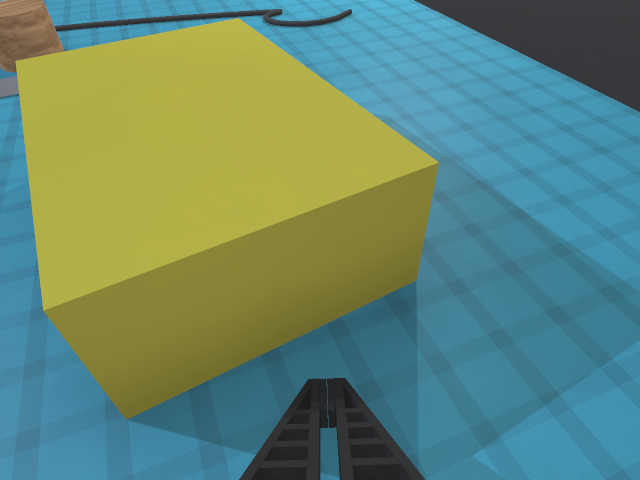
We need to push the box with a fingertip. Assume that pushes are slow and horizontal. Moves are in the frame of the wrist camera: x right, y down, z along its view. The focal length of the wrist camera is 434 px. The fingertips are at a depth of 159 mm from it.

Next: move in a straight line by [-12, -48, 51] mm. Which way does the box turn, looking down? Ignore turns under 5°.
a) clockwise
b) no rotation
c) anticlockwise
c

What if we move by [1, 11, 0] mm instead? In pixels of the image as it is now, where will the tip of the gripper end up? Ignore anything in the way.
[329, 417]

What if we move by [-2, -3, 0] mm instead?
[321, 378]
